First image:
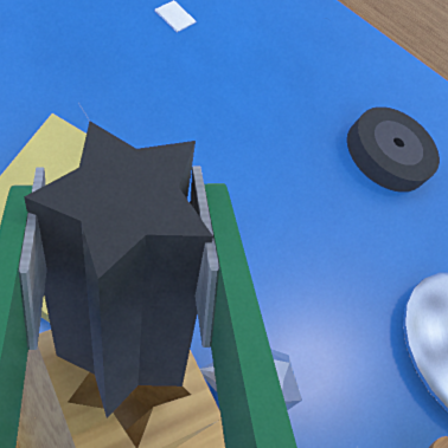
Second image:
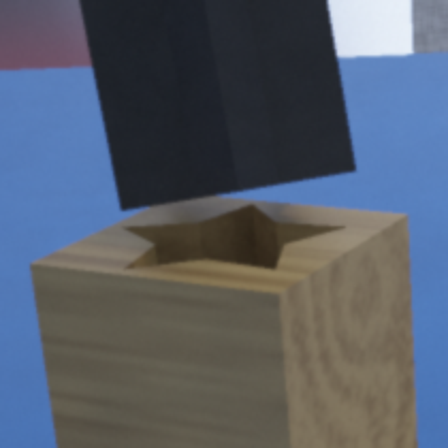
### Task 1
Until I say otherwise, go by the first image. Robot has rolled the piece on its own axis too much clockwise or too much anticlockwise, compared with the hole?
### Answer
clockwise

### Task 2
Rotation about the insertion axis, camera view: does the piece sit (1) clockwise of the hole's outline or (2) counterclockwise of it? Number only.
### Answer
1

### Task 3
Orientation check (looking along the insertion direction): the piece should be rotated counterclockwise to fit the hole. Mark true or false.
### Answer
True

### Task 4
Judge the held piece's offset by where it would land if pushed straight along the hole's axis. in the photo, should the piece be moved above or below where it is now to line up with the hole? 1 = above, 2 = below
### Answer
2

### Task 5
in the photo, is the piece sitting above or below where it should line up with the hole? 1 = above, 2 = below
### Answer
1

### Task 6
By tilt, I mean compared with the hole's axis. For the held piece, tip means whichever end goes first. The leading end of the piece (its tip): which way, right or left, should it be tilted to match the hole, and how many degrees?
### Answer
Left, 15°

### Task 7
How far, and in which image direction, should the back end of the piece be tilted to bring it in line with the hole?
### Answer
15° to the right

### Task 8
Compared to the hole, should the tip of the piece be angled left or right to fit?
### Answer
Left.

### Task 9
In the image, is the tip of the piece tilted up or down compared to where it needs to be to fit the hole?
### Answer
down

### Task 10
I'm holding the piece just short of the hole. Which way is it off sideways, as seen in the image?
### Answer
Left.

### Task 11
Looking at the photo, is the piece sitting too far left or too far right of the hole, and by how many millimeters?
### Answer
Too far left, 3 mm

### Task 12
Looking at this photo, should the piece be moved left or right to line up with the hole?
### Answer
It should be moved right.
